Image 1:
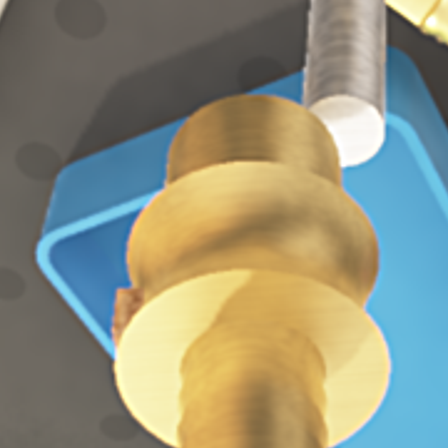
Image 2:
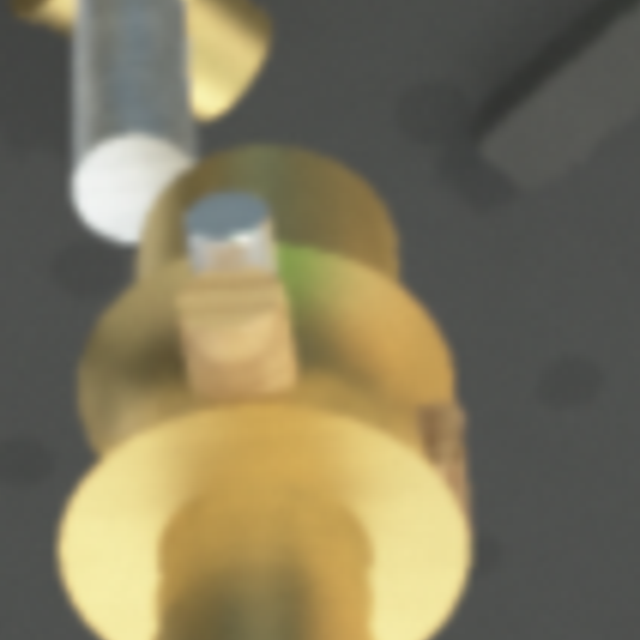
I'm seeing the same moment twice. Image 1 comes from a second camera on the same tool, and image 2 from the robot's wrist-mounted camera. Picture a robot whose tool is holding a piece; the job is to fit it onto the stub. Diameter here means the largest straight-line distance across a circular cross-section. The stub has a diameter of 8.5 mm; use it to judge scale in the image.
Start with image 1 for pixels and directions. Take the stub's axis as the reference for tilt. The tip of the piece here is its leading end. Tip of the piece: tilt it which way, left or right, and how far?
4° to the right
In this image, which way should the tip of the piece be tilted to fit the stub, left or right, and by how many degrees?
Right, 4 degrees
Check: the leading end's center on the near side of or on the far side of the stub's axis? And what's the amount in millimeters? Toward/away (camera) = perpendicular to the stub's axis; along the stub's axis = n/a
0 mm
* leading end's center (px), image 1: [254, 166]
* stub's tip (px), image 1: [341, 131]
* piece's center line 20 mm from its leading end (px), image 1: [253, 303]
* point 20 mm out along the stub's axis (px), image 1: [334, 261]
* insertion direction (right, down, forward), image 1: [0.06, -0.73, 0.68]
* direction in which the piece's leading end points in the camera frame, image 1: [-0.01, -0.73, 0.68]
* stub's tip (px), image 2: [137, 190]
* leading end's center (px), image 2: [267, 252]
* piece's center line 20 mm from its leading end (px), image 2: [265, 456]
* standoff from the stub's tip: 7 mm
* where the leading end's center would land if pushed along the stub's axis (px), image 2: [260, 191]
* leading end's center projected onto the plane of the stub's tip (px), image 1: [259, 123]
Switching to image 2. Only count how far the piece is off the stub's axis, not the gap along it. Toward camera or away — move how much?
1 mm toward the camera.
